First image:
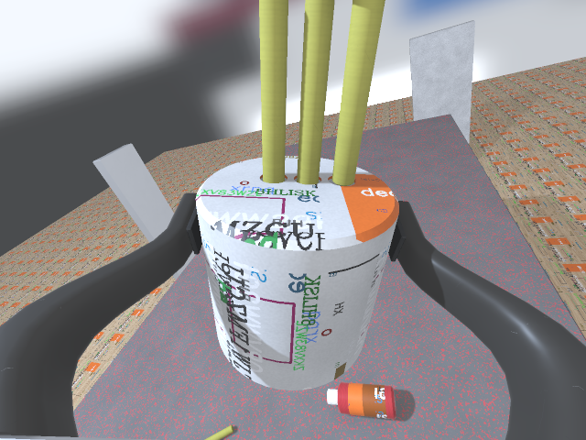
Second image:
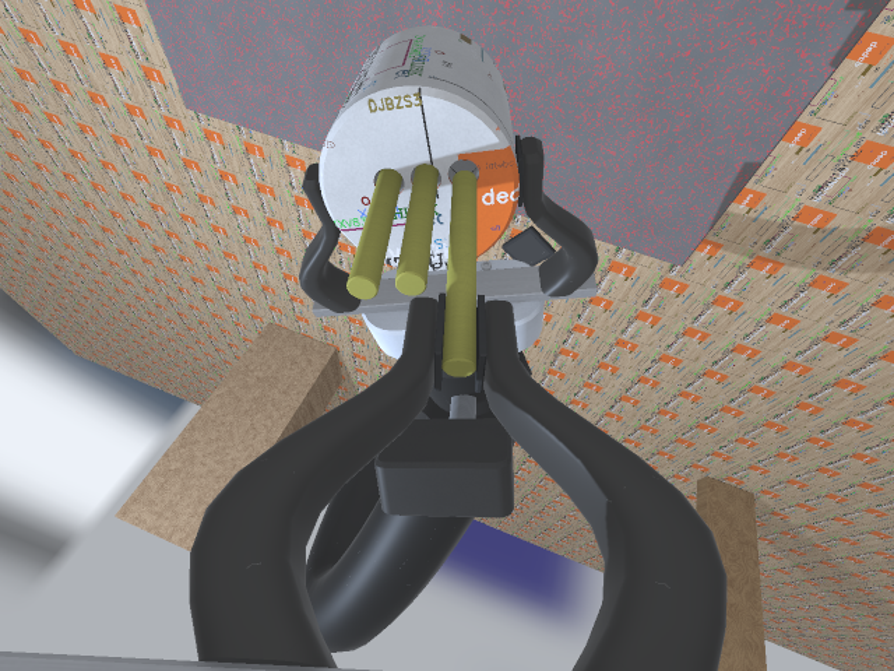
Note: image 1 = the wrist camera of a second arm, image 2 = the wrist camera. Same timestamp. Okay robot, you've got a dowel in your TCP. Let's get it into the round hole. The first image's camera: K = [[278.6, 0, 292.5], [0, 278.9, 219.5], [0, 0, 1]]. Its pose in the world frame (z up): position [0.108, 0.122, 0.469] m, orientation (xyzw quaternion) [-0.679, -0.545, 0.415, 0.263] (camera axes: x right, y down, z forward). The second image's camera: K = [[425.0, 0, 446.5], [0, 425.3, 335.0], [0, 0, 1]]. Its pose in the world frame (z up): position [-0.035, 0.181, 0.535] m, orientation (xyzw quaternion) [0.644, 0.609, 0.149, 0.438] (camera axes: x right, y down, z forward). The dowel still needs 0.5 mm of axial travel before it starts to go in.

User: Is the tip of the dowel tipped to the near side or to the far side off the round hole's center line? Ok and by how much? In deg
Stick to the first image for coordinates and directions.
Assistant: Far side, 6 degrees
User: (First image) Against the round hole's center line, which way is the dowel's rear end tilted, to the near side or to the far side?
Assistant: Near side
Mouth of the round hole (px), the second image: (463, 174)
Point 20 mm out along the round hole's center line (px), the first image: (350, 116)
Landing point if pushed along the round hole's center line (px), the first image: (342, 182)
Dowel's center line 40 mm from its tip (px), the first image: (364, 30)
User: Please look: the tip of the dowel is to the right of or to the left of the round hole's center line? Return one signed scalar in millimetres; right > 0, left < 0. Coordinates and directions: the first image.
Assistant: +0.4
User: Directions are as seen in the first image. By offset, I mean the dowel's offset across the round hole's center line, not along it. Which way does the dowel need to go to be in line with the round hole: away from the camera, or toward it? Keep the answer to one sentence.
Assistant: It needs to go away from the camera.
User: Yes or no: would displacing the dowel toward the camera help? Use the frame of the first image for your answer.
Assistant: No
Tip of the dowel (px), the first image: (342, 181)
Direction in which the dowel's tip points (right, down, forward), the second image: [0.04, -0.81, 0.58]
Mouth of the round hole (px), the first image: (341, 180)
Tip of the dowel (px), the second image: (464, 180)
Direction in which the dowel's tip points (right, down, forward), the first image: [-0.02, 0.80, 0.60]
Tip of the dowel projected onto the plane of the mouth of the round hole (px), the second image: (464, 179)
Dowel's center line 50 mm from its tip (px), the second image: (460, 314)
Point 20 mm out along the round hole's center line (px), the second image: (462, 212)
